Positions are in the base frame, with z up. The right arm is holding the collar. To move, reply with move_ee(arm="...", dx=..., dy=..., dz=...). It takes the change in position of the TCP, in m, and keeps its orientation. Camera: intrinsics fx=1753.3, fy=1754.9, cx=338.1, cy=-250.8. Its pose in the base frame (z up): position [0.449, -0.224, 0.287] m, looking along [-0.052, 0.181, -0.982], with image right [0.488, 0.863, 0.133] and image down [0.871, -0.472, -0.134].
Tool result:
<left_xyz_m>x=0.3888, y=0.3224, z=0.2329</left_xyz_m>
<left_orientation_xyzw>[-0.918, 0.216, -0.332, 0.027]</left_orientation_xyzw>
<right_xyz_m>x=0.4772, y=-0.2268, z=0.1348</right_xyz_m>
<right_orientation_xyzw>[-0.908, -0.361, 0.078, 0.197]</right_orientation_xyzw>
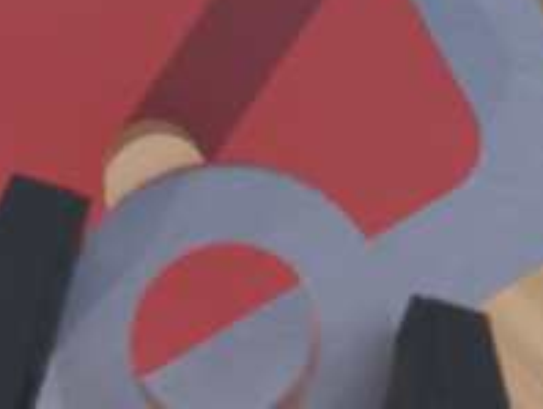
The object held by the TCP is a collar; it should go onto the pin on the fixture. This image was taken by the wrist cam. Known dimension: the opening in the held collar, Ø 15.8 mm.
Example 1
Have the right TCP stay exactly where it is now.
move_ee(arm="right", dx=0.0000, dy=0.0000, dz=0.0000)
